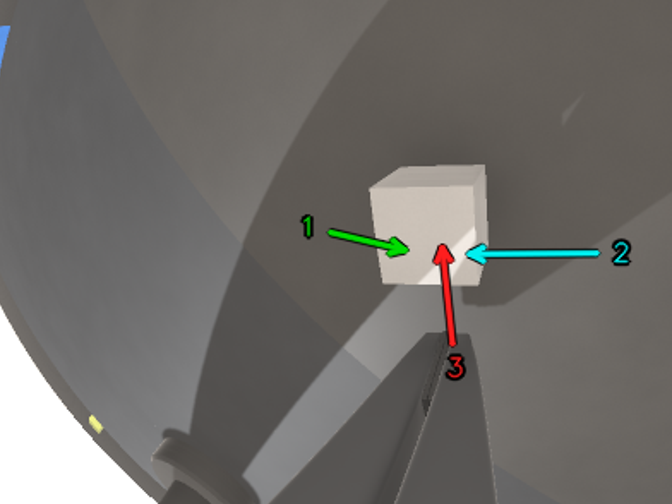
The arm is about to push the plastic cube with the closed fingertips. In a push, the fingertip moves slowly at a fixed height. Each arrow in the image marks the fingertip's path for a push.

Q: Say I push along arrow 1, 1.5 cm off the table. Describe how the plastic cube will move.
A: It slides, and turns counterclockwise by about 20° (seen from above).
